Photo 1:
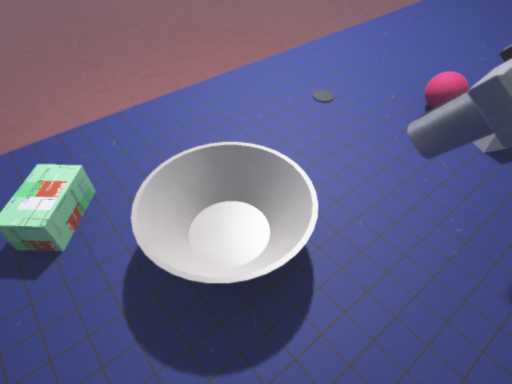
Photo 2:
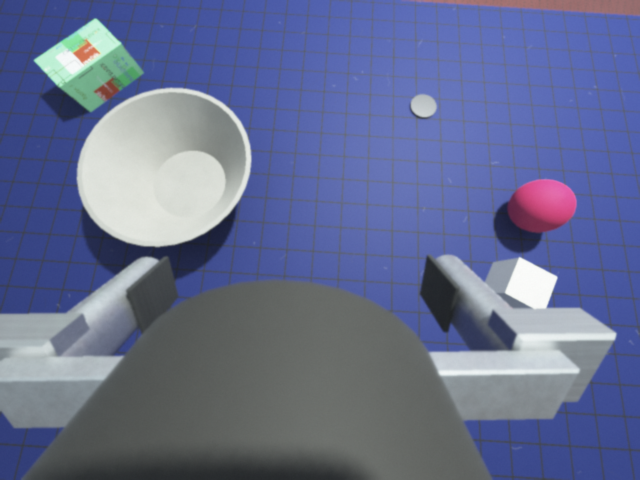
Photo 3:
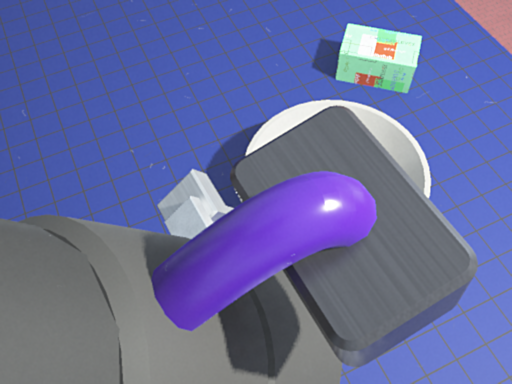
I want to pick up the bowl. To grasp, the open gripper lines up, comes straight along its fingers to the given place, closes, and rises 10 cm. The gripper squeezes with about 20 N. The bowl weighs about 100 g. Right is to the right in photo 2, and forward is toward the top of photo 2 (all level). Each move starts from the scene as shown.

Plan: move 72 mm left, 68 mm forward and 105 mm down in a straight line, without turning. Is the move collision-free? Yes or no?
No

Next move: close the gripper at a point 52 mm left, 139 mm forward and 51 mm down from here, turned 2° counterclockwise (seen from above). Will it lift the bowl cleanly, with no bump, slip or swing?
No.

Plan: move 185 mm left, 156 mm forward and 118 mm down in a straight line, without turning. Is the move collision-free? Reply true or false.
false

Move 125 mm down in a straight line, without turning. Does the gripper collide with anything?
Yes.
